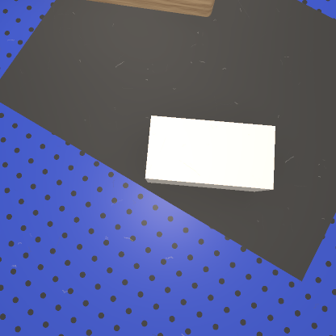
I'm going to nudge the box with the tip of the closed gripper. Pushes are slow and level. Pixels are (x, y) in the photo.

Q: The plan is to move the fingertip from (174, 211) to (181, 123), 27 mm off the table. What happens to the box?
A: It slides, and turns clockwise by about 50° (seen from above).
